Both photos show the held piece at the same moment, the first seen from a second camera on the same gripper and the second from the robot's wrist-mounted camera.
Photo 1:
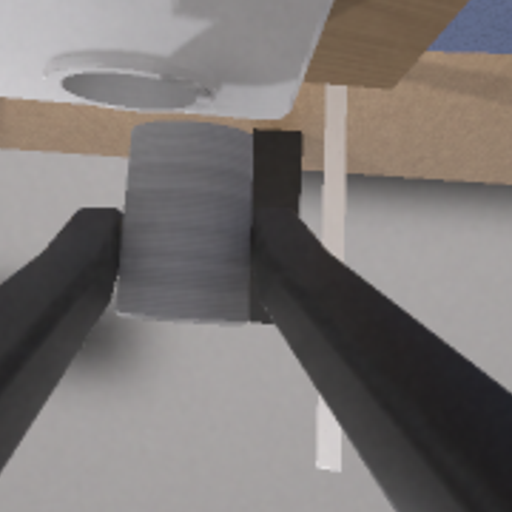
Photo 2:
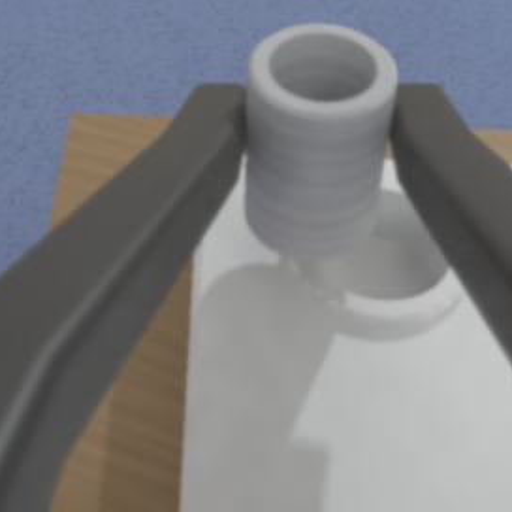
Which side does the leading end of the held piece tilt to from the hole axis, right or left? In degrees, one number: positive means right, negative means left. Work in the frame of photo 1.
-2
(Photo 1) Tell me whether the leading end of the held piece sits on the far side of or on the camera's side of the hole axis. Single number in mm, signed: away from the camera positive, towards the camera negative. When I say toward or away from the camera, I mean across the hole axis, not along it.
-1
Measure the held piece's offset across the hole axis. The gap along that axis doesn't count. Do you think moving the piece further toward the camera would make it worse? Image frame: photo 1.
Yes
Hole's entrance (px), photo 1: [129, 92]
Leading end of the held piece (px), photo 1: [192, 134]
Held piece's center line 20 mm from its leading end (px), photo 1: [185, 250]
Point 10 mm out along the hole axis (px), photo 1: [121, 145]
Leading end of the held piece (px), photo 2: [310, 209]
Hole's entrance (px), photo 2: [379, 240]
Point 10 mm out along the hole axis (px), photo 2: [387, 200]
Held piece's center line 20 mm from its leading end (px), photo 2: [318, 120]
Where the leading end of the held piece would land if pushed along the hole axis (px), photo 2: [306, 236]
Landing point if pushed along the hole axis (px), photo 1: [195, 98]
